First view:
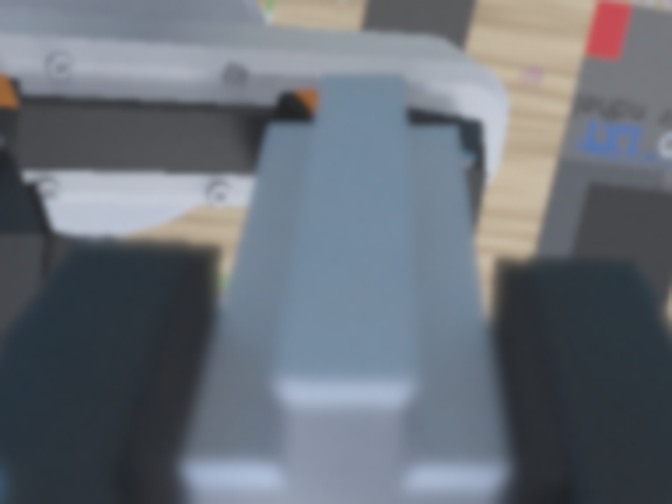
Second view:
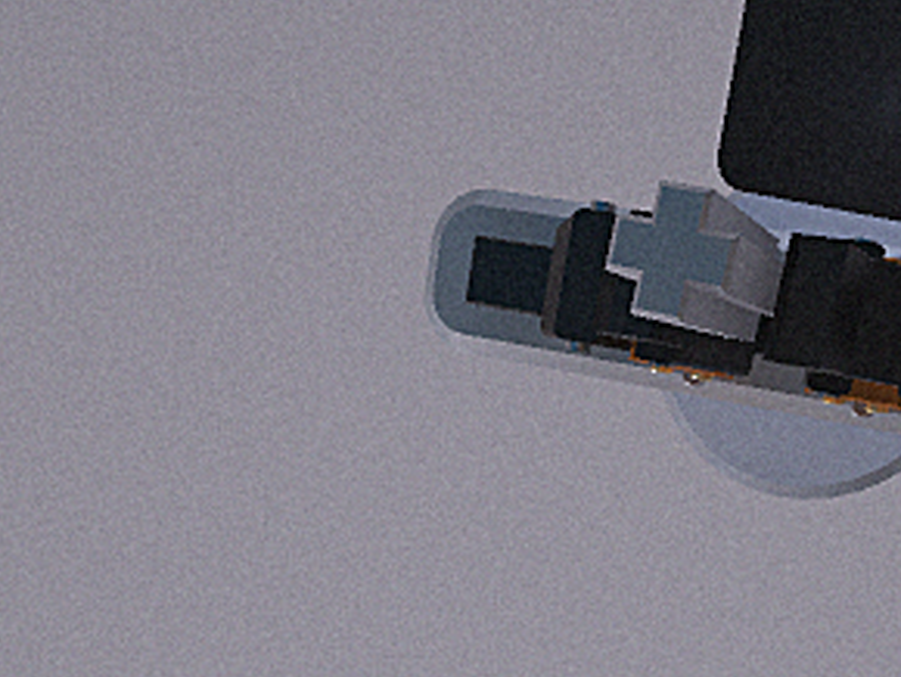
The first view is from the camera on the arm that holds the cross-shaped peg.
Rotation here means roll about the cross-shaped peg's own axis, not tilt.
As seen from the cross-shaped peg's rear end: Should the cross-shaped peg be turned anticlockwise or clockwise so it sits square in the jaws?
clockwise
